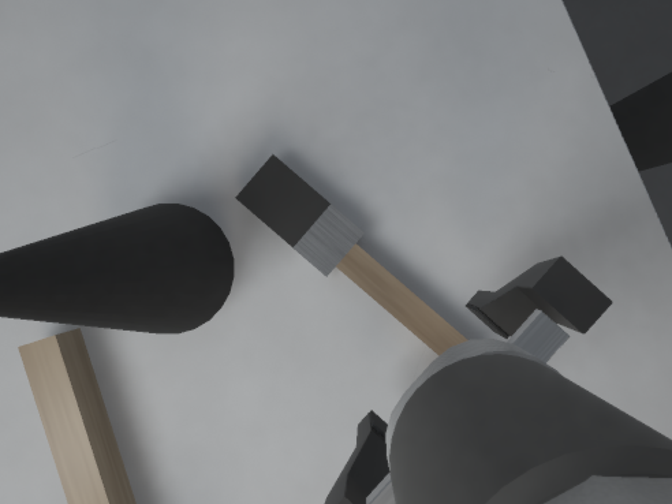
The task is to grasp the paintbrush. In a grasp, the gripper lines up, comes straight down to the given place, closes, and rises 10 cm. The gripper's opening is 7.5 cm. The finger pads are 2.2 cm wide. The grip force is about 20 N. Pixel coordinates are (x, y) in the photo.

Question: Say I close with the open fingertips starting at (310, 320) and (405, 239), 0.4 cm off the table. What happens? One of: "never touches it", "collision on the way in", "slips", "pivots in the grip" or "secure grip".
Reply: secure grip
